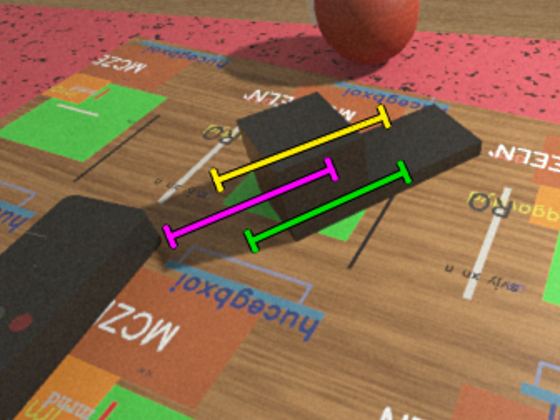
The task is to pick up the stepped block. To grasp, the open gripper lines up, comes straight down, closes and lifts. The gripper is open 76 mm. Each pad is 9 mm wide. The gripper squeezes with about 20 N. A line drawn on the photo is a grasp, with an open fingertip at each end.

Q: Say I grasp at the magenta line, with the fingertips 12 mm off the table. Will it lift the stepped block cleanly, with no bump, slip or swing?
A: No.
